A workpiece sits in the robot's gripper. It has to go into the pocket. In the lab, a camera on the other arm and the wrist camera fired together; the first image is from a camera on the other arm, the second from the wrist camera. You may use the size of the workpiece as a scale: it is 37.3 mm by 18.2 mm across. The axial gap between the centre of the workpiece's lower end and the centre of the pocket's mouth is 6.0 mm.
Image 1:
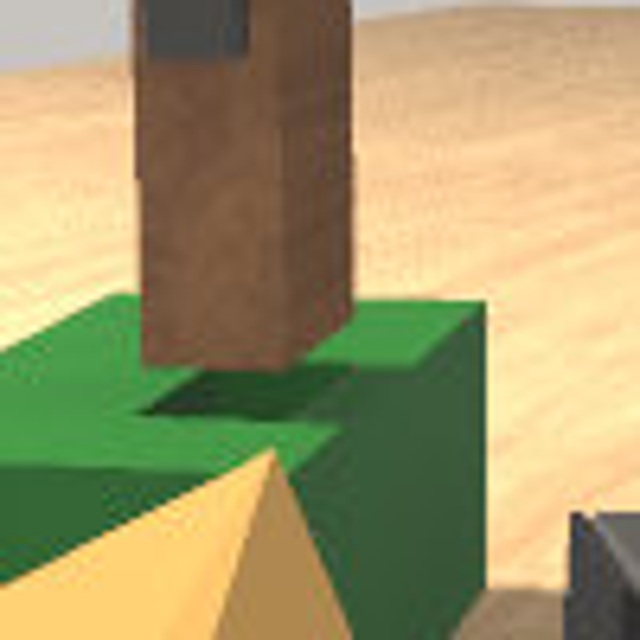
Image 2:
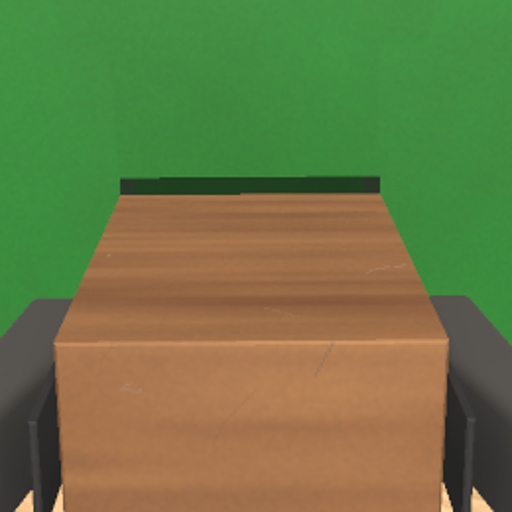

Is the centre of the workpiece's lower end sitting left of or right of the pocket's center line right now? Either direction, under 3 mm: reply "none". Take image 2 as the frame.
none
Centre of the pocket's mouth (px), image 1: [250, 388]
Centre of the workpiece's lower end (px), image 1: [253, 342]
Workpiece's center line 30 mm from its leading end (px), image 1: [248, 109]
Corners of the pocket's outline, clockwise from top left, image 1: [131, 416], [219, 358], [358, 363], [285, 422]
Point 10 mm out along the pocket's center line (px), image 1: [248, 311]
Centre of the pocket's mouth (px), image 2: [250, 240]
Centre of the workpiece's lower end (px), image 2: [250, 254]
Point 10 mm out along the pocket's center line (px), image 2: [250, 258]
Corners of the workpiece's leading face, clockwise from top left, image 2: [120, 194], [379, 193], [376, 313], [125, 314]
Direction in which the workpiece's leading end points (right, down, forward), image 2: [-0.01, -0.30, 0.95]
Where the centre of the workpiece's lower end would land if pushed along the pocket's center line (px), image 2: [250, 244]
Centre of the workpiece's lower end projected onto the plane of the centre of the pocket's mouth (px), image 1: [254, 388]
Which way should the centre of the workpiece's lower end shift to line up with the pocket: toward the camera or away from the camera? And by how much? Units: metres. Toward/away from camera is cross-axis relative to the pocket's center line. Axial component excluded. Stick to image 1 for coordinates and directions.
Away, 0.0001 m
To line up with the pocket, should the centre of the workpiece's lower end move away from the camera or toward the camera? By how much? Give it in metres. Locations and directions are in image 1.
Away, 0.0001 m
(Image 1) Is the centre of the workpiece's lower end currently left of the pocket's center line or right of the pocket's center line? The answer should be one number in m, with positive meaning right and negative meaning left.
0.0005
